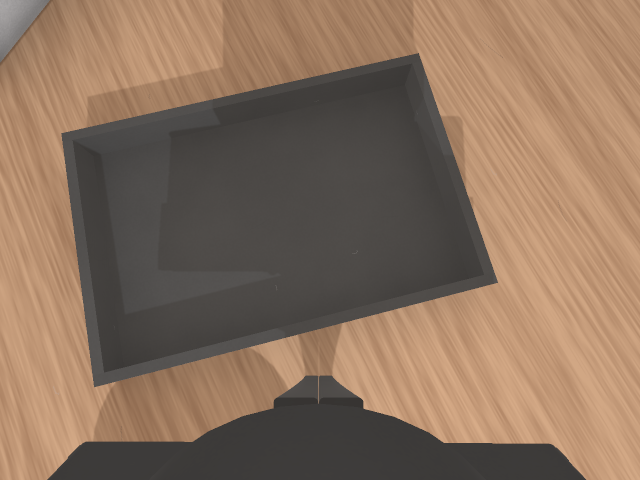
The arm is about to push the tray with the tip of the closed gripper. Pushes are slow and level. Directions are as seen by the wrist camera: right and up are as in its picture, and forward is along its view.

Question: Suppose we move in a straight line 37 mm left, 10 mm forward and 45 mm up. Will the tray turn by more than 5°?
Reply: Yes
